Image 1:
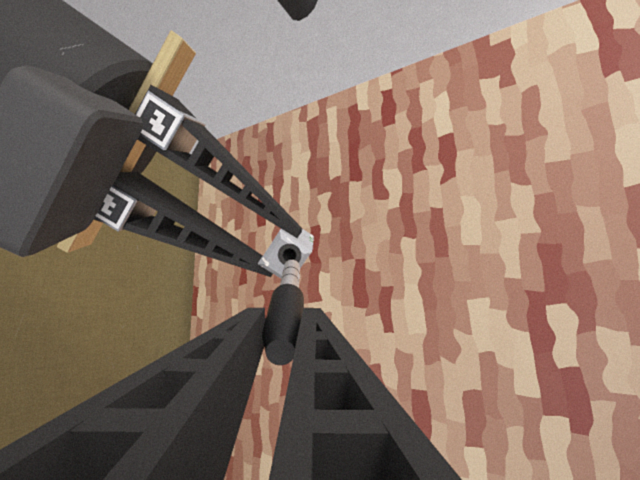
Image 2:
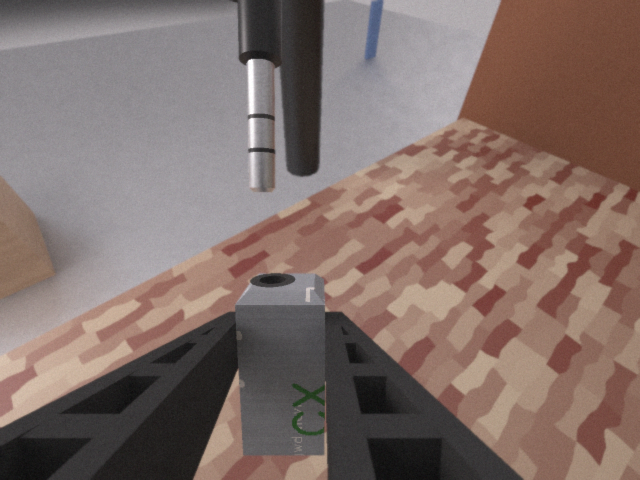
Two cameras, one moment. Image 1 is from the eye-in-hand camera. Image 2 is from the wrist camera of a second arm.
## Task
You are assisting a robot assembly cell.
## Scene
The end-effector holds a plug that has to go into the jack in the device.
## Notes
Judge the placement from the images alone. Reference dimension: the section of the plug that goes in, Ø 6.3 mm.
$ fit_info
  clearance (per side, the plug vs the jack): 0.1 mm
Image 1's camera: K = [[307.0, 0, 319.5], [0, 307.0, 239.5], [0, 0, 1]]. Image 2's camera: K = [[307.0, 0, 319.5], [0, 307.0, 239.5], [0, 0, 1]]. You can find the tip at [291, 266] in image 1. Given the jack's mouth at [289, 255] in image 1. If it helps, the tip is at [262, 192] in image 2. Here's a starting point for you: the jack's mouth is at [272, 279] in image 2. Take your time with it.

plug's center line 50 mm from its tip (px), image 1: [282, 334]
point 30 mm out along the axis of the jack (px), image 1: [281, 274]
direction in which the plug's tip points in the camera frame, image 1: [-0.04, -0.24, 0.97]
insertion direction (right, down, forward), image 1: [0.00, -0.20, 0.98]
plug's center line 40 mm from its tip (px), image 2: [260, 13]
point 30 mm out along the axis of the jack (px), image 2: [269, 155]
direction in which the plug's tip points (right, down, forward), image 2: [-0.01, 0.99, 0.13]
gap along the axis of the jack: 21.5 mm
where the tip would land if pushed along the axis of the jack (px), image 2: [265, 277]
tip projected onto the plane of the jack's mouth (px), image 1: [296, 253]
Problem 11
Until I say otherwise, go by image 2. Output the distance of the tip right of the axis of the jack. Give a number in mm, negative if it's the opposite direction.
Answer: -1.8
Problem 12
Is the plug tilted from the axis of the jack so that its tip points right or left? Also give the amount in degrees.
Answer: left, 1 degree
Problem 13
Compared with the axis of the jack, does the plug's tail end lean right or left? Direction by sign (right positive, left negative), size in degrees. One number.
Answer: +1
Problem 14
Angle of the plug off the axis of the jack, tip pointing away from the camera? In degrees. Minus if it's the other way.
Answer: -3
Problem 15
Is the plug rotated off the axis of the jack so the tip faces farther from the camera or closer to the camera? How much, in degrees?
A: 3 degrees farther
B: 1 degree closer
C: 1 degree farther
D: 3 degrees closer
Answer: D
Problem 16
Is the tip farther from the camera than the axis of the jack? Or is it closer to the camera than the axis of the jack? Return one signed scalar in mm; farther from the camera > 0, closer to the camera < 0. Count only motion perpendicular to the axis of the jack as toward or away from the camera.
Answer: +2.5
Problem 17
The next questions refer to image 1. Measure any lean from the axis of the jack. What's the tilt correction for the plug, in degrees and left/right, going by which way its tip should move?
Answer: 3° right
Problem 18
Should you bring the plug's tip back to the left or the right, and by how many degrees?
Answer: The right, 3°
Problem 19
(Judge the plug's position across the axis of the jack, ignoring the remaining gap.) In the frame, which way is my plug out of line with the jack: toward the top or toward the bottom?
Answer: top
